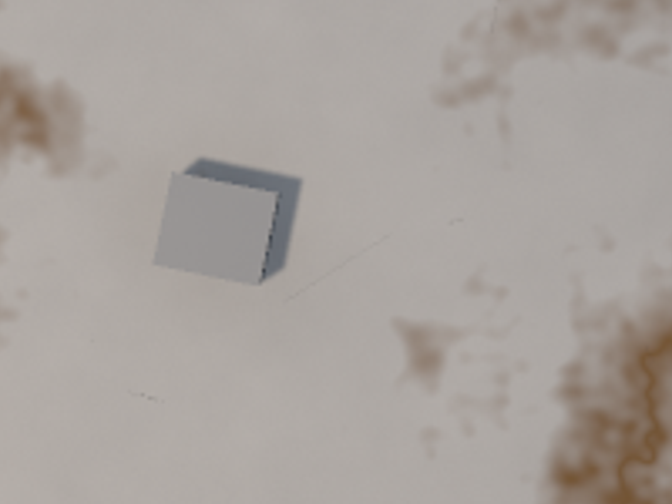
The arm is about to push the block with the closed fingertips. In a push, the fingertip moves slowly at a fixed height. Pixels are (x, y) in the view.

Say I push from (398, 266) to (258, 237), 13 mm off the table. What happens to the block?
It slides along with almost no turn.

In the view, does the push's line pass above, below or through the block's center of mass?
Through it

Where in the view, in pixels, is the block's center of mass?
(218, 228)

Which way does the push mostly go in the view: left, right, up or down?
left
